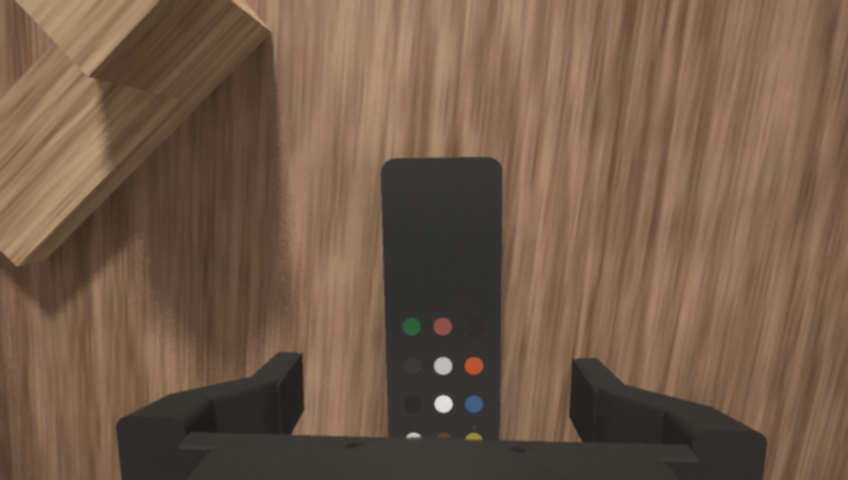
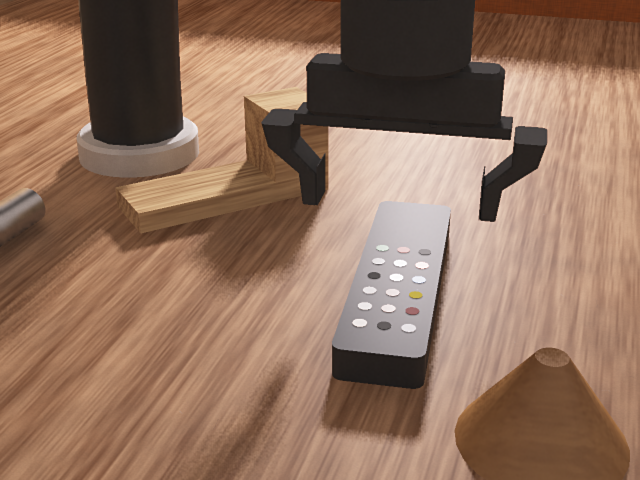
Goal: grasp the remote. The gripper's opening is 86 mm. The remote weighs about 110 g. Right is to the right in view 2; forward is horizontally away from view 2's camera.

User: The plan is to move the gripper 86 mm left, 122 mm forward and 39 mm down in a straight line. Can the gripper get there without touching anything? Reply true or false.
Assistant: false
